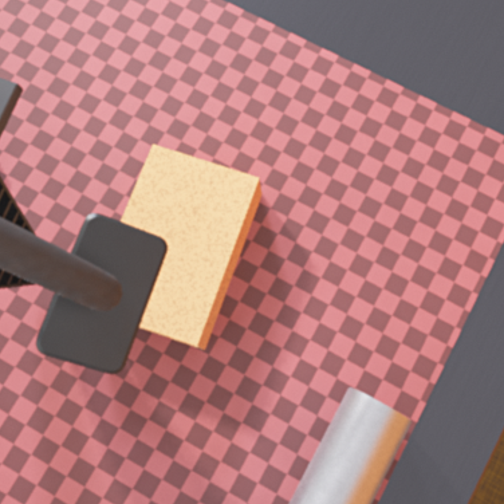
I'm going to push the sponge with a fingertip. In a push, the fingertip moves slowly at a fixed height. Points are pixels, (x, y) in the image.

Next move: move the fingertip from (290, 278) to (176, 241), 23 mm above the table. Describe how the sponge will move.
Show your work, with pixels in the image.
In the image, it goes mostly left.
The center of mass is at (178, 247). Projected to the push's height, it's at (175, 243).
The push's line passes through the center of mass.
Pushing left, through the center of mass, slides it with almost no turn.
Answer: It slides along with almost no turn.
